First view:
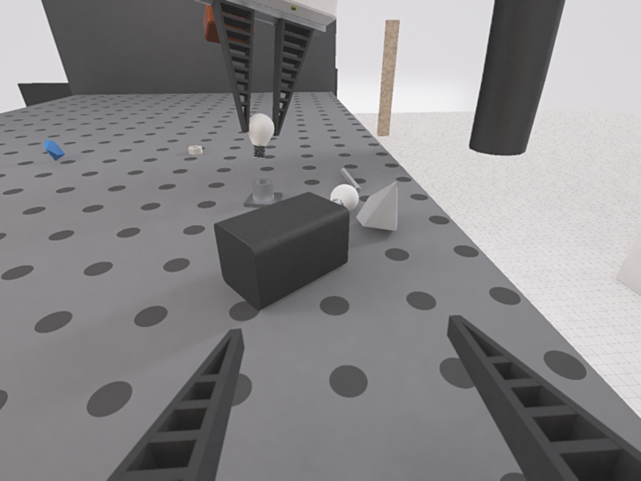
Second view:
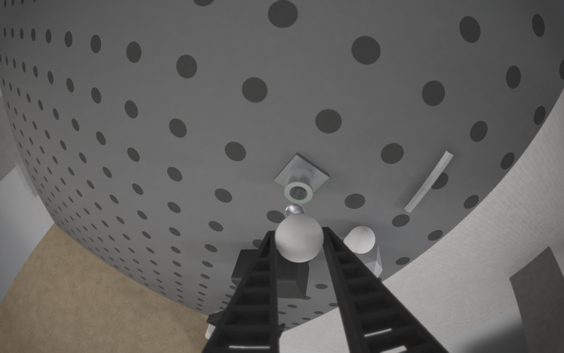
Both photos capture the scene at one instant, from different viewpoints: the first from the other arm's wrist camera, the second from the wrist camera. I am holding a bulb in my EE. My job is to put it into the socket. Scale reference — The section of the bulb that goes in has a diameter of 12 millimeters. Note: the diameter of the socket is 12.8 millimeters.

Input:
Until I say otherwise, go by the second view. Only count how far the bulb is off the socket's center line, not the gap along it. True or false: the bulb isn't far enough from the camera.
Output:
True
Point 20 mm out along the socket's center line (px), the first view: (260, 160)
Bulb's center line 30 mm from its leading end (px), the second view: (299, 242)
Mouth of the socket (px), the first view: (262, 181)
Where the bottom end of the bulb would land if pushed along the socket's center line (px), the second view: (298, 189)
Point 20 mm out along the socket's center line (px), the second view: (294, 214)
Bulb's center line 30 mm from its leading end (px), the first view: (260, 124)
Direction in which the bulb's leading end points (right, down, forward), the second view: [-0.04, -0.39, 0.92]
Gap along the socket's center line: 20.8 mm
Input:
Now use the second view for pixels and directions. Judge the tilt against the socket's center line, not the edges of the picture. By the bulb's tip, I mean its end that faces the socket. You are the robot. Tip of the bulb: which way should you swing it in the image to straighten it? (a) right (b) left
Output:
a
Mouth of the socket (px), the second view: (298, 193)
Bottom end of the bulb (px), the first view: (259, 158)
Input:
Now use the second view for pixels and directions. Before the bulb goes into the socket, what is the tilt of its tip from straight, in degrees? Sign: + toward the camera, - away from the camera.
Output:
-16°
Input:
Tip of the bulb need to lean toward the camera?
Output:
Yes
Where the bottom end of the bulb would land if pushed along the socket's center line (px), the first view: (261, 180)
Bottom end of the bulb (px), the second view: (294, 211)
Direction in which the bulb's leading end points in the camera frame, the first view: [-0.07, 0.98, 0.19]
